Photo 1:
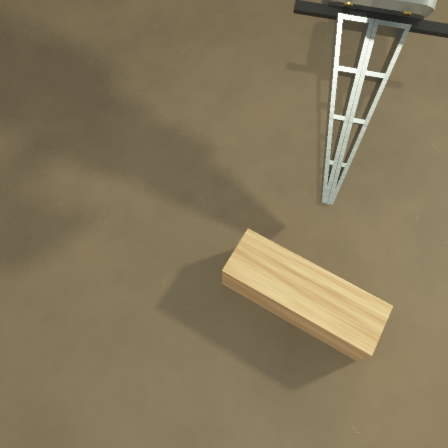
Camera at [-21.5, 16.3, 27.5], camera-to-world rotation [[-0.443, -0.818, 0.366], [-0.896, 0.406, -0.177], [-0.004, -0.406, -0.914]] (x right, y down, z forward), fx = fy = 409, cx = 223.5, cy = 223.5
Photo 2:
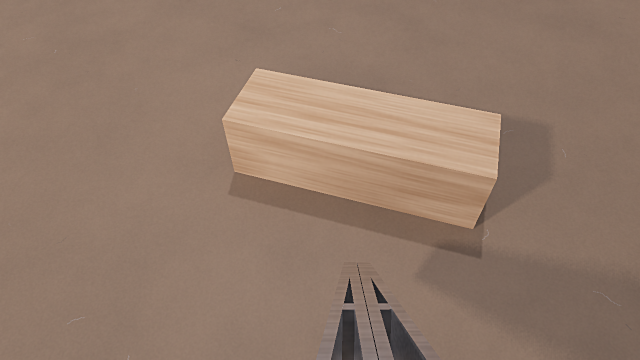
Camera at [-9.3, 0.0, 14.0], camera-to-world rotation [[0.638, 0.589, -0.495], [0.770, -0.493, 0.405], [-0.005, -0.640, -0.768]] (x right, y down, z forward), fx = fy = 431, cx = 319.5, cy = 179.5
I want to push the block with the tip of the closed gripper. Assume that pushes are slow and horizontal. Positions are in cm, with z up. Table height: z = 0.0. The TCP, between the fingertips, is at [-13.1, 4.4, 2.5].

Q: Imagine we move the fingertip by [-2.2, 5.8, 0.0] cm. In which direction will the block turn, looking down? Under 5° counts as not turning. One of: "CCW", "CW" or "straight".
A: CCW

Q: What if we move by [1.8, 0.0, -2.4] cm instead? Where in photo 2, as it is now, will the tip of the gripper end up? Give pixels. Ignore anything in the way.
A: [392, 356]

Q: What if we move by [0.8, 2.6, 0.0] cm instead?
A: [437, 248]

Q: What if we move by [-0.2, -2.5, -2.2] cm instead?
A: [288, 356]

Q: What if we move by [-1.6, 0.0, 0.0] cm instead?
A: [321, 243]

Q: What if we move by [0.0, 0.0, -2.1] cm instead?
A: [352, 308]

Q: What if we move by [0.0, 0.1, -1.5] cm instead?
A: [355, 299]
